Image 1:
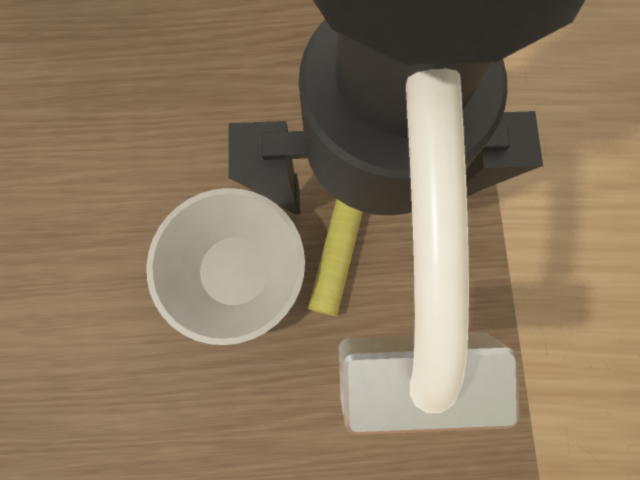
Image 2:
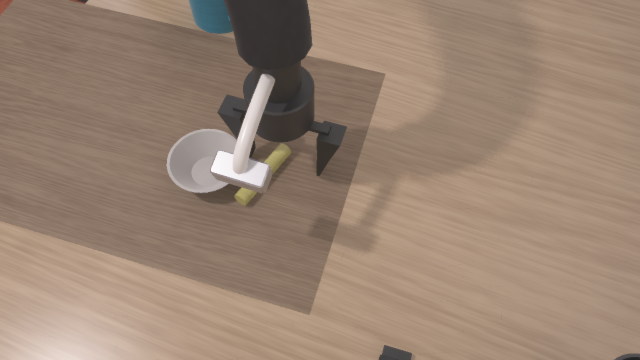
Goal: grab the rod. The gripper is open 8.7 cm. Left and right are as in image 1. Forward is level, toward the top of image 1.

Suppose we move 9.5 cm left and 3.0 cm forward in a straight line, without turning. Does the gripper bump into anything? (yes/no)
yes
